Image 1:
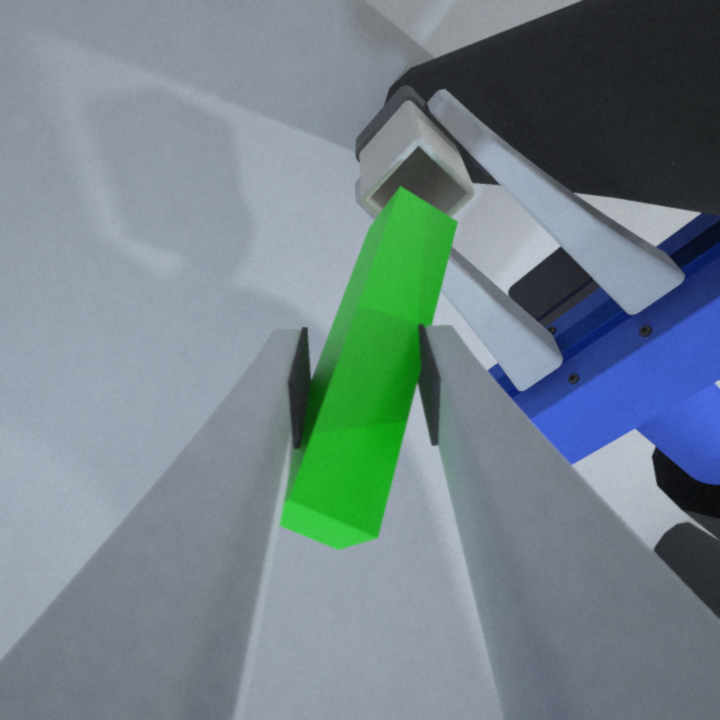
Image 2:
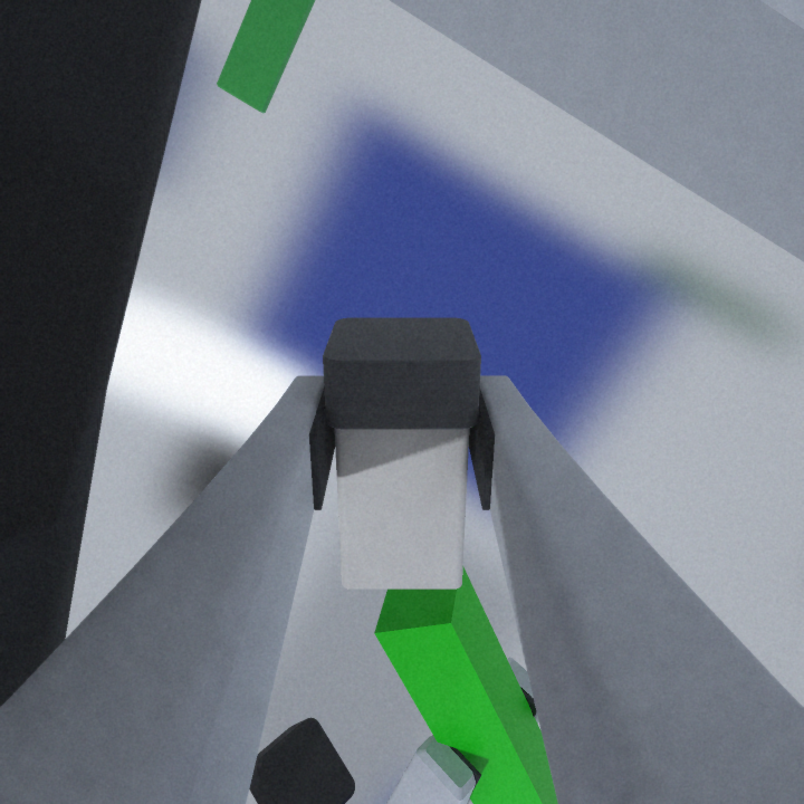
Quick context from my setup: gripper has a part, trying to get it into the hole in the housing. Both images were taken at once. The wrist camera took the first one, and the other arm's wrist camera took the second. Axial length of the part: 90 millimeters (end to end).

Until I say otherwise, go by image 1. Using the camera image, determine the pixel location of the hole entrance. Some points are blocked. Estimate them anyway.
(418,196)
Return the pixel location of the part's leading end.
(411,224)
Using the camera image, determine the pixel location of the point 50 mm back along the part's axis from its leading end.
(367,364)
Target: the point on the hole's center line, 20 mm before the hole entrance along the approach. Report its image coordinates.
(424,226)
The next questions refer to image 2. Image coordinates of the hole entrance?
(402,552)
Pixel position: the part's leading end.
(419,596)
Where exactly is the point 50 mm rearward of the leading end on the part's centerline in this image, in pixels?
(488,729)
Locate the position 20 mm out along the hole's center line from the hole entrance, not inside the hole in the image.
(402,620)
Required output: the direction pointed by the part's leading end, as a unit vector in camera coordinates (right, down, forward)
[-0.39, -0.84, -0.38]
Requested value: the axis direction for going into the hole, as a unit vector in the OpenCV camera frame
[0.00, -0.92, -0.39]
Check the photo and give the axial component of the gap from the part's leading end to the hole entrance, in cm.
1.26 cm
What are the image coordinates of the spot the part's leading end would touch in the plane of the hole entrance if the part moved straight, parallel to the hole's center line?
(419,552)
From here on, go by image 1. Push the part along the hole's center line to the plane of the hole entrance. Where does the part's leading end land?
(408,206)
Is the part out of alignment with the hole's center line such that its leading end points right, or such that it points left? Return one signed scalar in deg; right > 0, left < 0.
19
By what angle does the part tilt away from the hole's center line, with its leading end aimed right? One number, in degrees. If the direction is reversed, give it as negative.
19
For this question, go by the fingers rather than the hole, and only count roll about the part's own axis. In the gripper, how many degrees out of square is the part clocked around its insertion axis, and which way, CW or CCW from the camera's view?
28° CW
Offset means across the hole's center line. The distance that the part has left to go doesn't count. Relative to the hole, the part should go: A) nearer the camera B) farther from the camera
A
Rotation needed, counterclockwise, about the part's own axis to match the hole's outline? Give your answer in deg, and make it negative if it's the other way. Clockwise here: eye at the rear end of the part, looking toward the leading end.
-13
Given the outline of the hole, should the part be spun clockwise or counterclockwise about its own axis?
Clockwise
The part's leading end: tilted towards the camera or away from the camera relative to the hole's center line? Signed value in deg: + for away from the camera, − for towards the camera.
-12
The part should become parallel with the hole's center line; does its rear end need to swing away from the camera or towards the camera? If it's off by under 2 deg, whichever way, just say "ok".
Towards
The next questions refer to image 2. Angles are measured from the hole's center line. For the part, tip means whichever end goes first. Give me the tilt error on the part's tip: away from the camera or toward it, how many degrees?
Toward the camera, 2°
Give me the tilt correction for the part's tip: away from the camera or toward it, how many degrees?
Away from the camera, 2°
